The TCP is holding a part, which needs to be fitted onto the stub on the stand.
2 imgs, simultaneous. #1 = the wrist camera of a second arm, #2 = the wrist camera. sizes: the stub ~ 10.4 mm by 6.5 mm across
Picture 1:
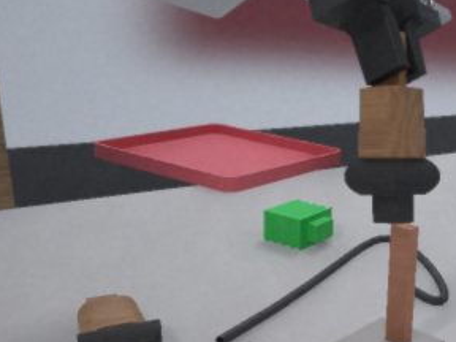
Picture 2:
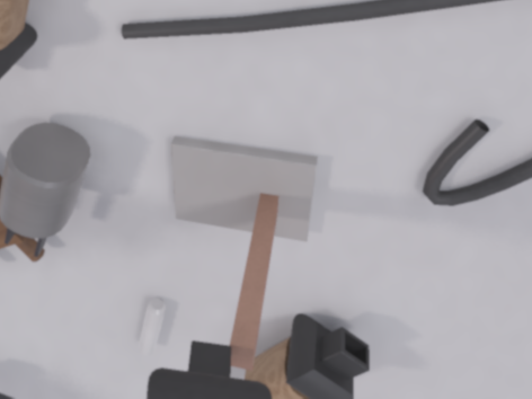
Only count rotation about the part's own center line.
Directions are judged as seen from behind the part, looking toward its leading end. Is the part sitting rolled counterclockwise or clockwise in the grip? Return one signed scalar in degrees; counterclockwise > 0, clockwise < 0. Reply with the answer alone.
-5
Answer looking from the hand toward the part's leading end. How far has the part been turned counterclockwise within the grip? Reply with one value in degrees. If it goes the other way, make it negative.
-5
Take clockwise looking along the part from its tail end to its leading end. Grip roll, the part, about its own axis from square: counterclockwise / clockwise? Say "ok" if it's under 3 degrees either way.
Clockwise
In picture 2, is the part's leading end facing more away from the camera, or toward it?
Away
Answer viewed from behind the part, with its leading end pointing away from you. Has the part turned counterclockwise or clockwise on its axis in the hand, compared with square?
Clockwise
